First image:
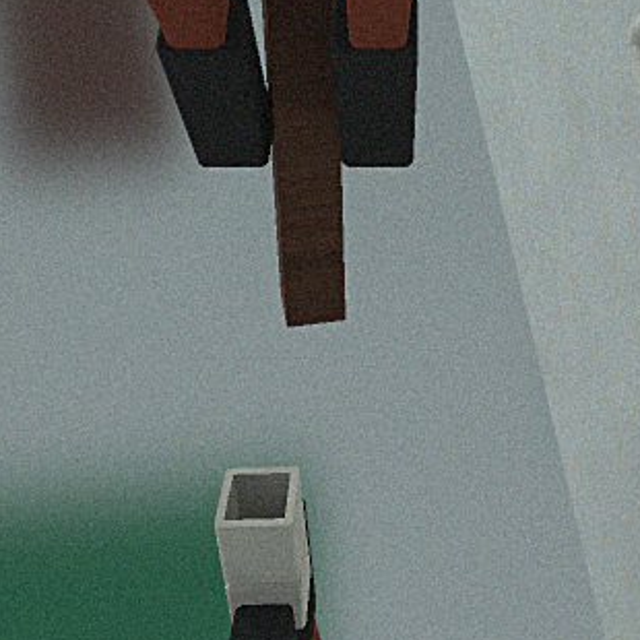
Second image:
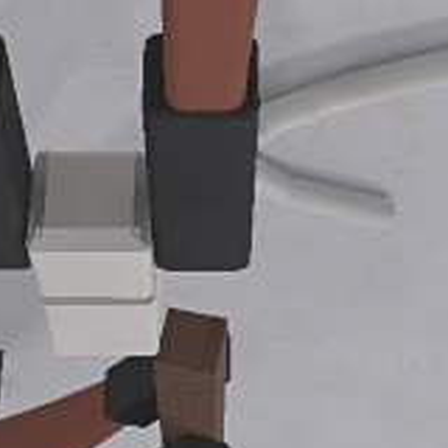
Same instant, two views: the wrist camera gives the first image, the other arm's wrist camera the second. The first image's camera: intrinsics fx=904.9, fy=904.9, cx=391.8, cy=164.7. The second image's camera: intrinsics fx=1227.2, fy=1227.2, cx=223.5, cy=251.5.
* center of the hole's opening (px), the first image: [258, 495]
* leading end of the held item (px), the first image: [312, 307]
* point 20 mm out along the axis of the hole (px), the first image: [243, 391]
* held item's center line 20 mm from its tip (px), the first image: [306, 185]
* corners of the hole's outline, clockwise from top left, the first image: [233, 474], [290, 472], [284, 518], [223, 520]
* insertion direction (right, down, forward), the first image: [0.04, 0.90, 0.44]
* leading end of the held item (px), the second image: [191, 340]
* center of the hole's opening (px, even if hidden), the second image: [107, 308]
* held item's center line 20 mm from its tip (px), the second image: [192, 394]
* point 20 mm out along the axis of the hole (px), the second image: [119, 382]
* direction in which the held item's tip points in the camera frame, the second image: [0.01, -0.47, -0.88]
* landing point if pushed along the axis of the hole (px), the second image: [188, 233]
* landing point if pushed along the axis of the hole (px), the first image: [326, 451]
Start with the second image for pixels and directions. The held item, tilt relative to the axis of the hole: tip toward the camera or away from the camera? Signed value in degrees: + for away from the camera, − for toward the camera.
-2
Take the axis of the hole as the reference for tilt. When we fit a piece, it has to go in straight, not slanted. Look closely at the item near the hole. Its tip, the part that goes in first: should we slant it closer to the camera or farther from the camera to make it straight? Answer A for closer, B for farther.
B
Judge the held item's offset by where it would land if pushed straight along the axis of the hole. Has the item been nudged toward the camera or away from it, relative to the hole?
Away from it
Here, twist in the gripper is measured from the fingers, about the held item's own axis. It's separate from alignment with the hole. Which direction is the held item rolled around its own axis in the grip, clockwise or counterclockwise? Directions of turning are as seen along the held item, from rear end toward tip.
counterclockwise
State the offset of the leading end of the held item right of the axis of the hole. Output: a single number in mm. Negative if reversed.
+10
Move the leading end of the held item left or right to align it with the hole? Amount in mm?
10 mm left
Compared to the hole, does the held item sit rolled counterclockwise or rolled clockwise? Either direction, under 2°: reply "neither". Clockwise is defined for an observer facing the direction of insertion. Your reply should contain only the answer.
counterclockwise
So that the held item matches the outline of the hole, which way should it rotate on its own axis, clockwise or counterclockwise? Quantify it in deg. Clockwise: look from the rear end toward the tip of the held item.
12° clockwise
